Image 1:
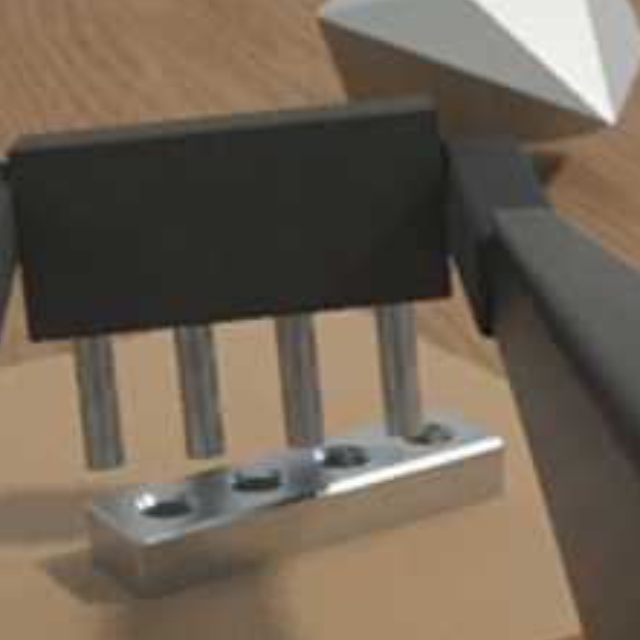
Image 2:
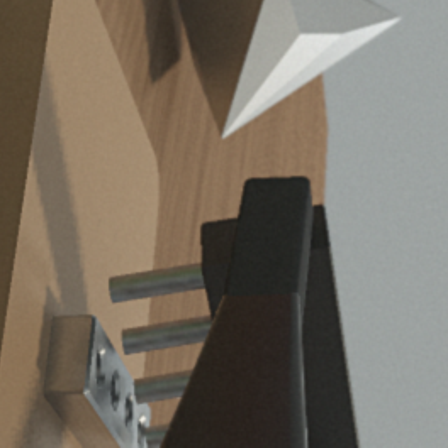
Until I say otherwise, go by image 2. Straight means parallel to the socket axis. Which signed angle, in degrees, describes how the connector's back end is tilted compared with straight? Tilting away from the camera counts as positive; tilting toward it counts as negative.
+4°

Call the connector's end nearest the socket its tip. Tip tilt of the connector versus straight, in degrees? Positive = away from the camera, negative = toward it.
-4°

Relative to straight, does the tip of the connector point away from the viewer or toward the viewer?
toward

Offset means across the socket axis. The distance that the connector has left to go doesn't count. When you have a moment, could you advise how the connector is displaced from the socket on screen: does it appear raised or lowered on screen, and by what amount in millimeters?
Raised, 4.0 mm

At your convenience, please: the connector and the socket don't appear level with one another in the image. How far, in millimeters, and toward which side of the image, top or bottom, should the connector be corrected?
Toward the bottom, 4.0 mm

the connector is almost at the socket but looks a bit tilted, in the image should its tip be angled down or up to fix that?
its tip should be angled up.
